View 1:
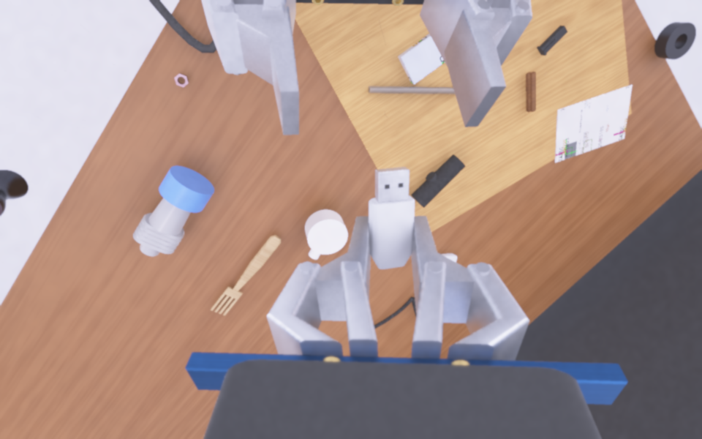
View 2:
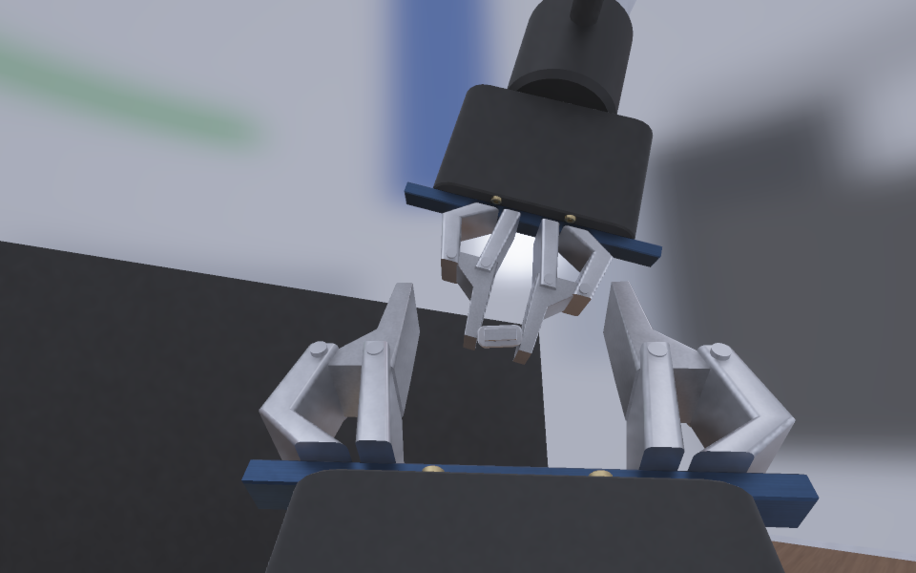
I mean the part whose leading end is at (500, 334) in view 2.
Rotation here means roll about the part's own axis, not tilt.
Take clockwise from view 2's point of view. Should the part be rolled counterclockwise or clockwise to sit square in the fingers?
clockwise

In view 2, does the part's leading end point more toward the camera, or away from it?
toward

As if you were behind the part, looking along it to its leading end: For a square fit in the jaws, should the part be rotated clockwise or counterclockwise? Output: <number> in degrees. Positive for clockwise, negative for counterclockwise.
-18
